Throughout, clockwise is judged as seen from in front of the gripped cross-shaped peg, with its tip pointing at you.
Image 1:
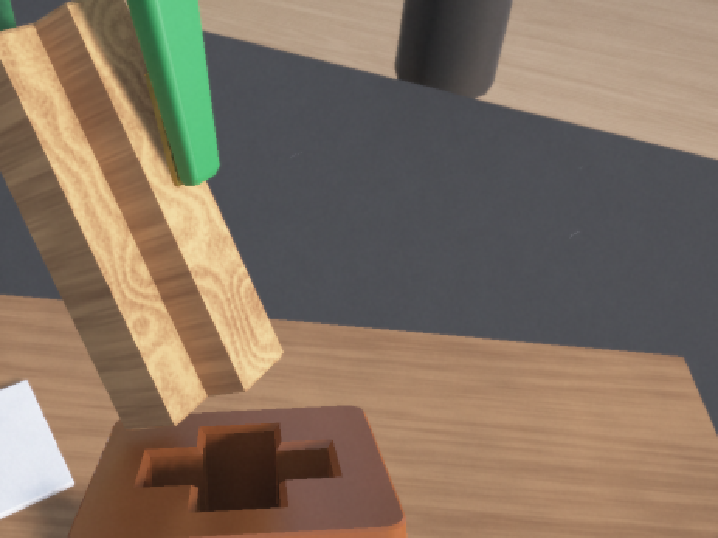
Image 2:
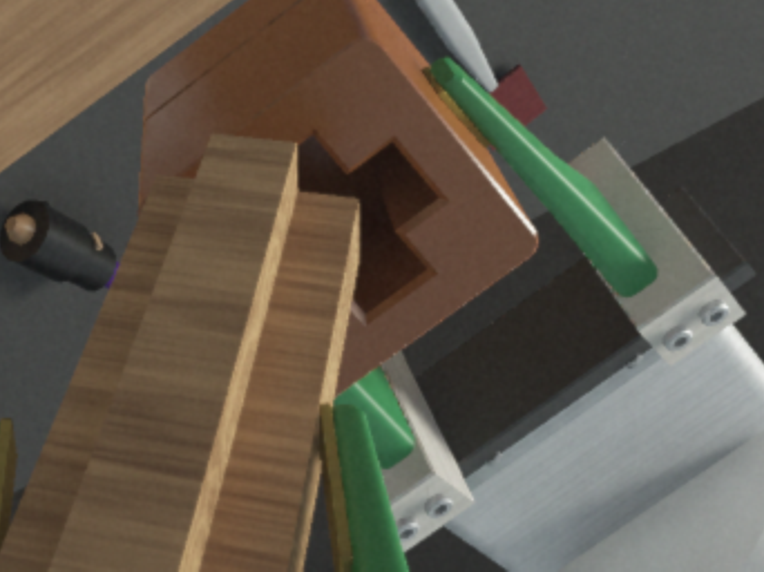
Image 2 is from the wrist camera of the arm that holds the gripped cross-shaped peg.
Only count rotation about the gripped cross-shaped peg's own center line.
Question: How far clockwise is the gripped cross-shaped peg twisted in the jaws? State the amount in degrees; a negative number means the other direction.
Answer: 2

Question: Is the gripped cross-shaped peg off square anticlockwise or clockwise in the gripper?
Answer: Clockwise
